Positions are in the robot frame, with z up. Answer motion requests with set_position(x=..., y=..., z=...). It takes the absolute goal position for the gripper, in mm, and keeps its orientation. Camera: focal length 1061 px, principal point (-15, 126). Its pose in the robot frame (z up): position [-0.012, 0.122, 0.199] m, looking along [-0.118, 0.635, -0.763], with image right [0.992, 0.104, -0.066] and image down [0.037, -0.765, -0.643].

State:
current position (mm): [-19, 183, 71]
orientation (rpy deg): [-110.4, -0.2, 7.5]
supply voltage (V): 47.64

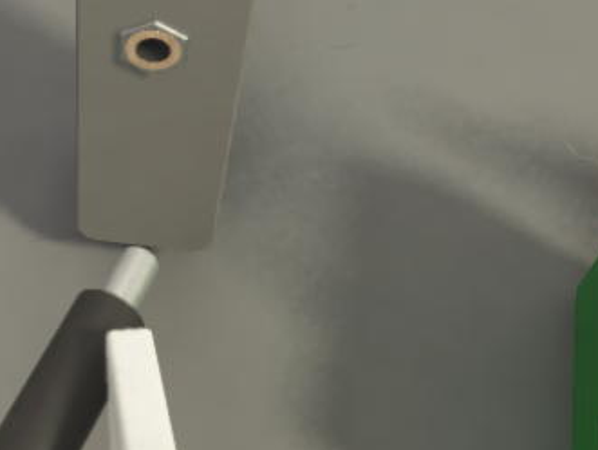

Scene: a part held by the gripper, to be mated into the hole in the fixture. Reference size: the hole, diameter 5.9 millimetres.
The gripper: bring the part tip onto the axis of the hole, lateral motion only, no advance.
set_position(x=-21, y=183, z=71)
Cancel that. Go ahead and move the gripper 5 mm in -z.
set_position(x=-19, y=183, z=66)
